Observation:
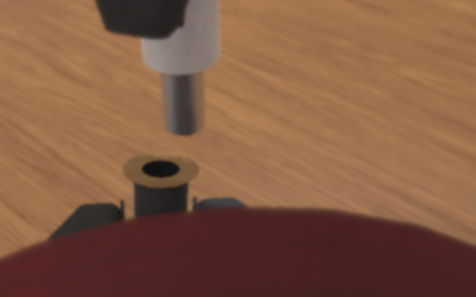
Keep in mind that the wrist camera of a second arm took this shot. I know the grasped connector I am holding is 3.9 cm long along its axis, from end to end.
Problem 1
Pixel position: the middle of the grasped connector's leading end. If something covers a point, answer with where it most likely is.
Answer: x=184, y=127

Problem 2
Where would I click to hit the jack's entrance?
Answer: x=160, y=169

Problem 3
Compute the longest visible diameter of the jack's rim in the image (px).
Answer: 39 px

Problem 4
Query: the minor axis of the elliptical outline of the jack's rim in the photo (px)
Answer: 18 px

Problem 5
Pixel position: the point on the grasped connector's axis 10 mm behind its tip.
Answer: x=181, y=61

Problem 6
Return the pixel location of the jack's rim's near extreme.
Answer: x=160, y=178

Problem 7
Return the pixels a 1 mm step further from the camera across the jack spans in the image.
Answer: 3.0

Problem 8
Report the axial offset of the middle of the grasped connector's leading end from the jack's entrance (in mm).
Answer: 12.6 mm

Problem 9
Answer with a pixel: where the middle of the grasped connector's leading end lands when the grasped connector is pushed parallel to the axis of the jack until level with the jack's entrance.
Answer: x=183, y=211

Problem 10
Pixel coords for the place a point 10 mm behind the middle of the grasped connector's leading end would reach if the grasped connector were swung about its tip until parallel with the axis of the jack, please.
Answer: x=185, y=55

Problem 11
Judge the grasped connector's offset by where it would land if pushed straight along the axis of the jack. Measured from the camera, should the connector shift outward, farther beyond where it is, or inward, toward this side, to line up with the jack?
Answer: Outward

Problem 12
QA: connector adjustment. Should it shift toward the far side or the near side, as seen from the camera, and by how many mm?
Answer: Far side, 12.4 mm

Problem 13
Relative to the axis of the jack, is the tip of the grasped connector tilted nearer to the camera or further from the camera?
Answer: further

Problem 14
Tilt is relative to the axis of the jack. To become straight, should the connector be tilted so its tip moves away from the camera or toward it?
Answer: It should be tilted so its tip moves toward the camera.

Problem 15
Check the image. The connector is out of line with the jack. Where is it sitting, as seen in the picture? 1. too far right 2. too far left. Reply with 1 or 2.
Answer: 1

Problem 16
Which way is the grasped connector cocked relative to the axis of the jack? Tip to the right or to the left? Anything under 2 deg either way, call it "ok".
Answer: right

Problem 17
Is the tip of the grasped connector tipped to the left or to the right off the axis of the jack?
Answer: right

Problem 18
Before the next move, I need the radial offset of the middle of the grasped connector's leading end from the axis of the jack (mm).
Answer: 12.9 mm
